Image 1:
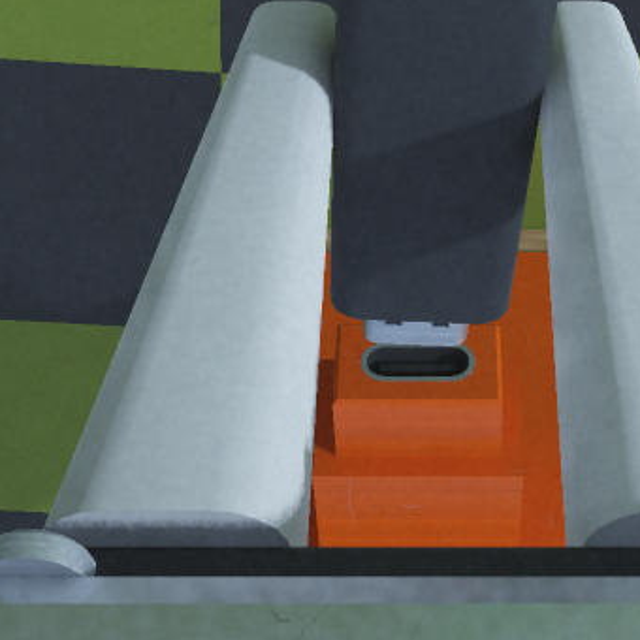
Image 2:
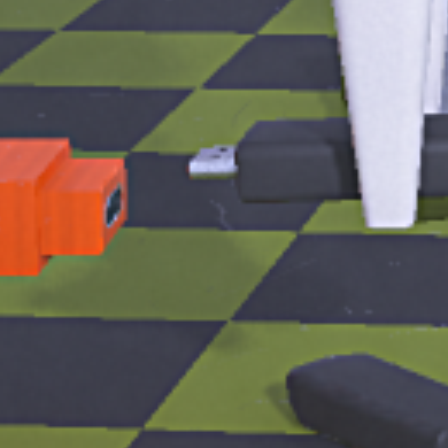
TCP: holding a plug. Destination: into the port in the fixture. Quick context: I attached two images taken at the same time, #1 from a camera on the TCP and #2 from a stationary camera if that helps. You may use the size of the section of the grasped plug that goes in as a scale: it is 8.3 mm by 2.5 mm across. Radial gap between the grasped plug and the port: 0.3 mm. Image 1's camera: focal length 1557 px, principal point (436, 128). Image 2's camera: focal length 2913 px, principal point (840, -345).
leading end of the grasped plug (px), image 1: (414, 333)
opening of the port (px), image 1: (418, 361)
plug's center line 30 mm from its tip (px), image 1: (439, 65)
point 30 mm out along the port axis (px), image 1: (414, 111)
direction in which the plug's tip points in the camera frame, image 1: [-0.06, 0.68, 0.73]
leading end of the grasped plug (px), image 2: (196, 163)
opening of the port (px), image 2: (114, 205)
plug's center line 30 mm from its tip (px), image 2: (417, 155)
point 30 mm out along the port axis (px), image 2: (338, 204)
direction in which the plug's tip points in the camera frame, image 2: [-1.00, 0.04, 0.05]
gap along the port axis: 11.1 mm
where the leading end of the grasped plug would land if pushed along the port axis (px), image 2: (112, 163)
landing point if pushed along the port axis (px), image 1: (416, 416)
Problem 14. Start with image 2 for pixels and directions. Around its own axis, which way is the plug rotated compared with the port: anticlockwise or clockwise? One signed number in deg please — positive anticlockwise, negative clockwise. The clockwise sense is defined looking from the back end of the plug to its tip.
0
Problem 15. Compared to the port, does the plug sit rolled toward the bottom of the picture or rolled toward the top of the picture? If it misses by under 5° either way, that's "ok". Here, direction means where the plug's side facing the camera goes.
ok
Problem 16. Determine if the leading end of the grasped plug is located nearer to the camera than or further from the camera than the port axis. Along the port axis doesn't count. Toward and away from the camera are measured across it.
nearer
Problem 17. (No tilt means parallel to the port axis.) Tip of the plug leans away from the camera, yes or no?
Yes
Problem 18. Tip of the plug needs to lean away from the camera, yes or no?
No
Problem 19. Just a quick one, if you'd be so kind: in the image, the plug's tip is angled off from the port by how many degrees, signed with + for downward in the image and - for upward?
+2°
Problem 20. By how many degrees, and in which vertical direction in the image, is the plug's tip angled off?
2° down
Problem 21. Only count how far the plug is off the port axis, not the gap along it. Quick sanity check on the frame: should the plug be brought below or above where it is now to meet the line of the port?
Below
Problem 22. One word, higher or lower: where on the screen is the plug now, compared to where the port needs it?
higher
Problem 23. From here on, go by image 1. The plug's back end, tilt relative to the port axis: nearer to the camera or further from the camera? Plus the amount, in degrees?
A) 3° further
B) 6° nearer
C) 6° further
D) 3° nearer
D
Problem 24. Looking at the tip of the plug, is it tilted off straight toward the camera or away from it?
Away
